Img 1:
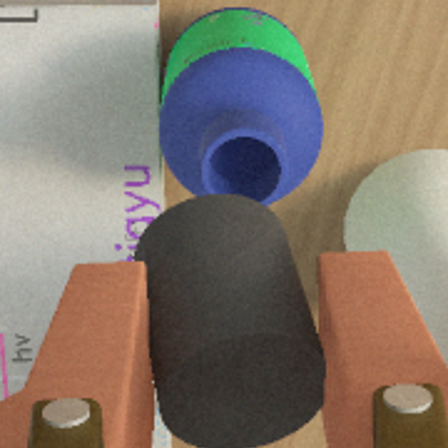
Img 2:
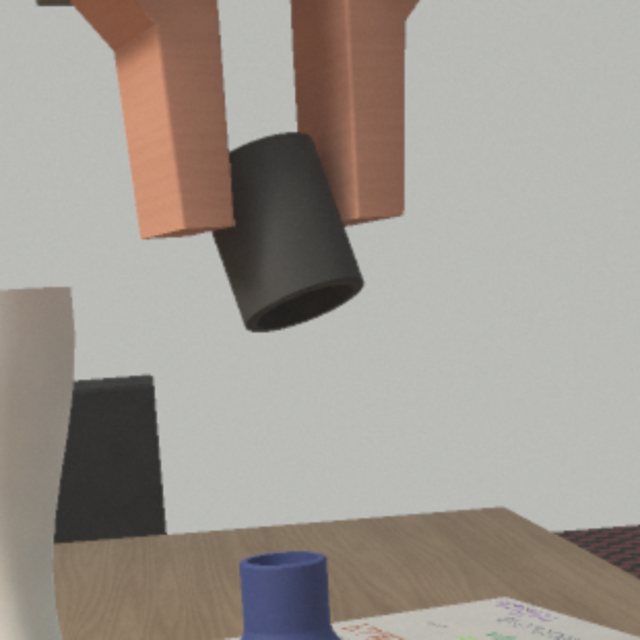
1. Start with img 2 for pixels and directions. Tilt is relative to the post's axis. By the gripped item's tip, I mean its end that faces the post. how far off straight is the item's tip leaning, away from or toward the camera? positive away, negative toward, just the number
-14.6°
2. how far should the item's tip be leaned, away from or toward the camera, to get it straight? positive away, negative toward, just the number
+14.6°
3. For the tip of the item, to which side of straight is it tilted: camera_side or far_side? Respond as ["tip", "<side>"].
["tip", "camera_side"]
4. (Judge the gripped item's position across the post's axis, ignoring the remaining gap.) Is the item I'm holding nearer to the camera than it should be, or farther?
It's nearer than it should be.
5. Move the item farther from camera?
Yes
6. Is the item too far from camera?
No
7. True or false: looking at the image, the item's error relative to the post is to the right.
True
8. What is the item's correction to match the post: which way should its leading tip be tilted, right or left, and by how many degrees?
Left, 15.7 degrees
